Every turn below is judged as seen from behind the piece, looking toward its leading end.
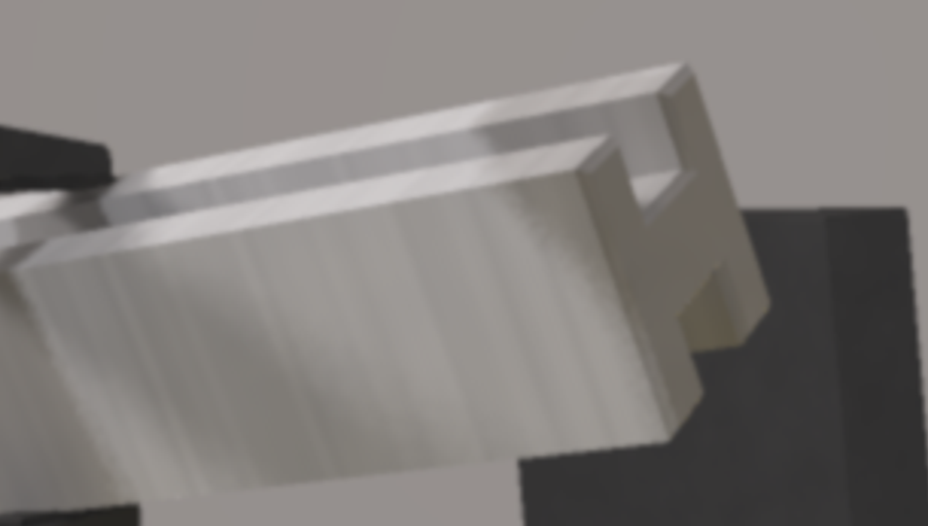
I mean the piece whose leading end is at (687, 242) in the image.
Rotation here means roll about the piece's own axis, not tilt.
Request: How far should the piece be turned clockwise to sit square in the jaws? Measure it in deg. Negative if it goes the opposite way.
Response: -22
